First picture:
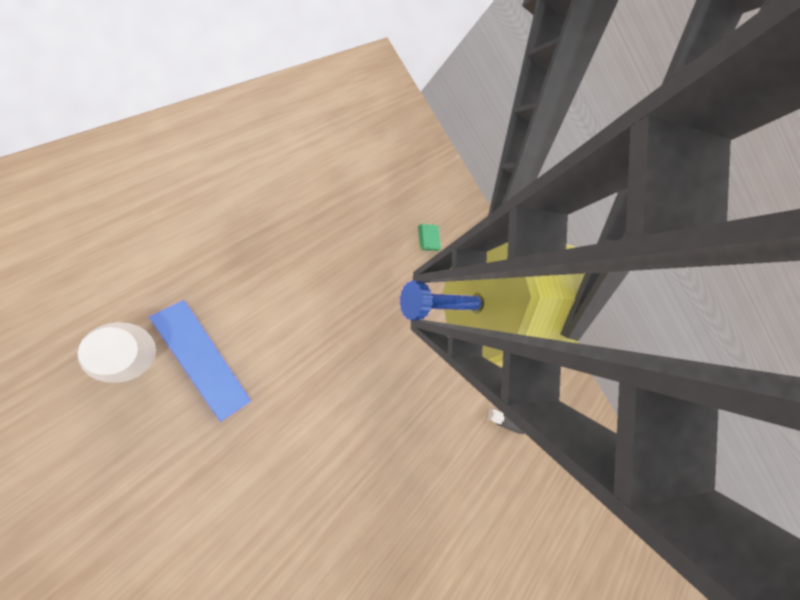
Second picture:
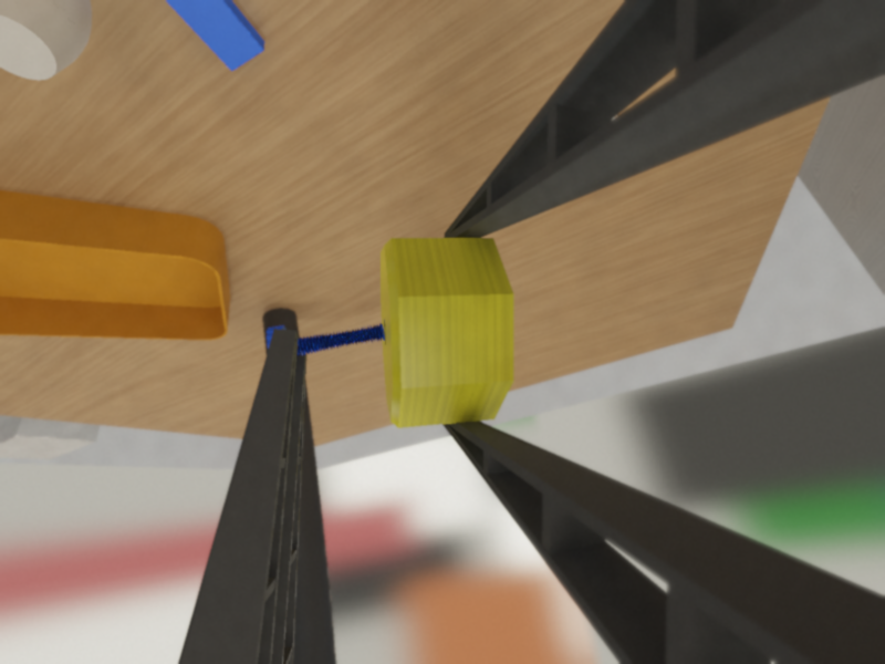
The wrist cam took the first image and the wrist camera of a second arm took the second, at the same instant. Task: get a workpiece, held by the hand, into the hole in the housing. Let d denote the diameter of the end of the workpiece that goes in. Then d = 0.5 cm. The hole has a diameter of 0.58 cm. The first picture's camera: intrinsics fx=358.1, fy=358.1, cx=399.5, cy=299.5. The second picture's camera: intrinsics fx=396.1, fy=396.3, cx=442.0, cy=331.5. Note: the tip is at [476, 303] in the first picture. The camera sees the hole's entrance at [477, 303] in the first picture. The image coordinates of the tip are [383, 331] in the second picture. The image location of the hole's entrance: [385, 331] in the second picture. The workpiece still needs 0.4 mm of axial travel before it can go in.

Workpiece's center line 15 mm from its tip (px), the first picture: [443, 301]
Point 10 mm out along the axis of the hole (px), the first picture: [453, 302]
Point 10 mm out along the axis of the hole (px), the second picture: [346, 333]
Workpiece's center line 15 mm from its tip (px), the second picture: [326, 341]
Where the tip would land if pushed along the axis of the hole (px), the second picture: [385, 331]
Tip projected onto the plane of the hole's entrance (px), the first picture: [477, 303]
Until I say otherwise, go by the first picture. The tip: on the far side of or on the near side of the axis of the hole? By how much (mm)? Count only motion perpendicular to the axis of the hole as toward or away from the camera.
0.0 mm
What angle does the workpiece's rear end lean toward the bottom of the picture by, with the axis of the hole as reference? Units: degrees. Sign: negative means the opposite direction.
0
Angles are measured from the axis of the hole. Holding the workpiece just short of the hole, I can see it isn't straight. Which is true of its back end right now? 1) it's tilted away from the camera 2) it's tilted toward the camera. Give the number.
2
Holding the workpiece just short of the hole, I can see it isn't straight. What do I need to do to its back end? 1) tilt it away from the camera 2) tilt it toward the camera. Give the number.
1
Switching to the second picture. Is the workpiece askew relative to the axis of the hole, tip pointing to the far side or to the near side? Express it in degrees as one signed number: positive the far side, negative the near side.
2
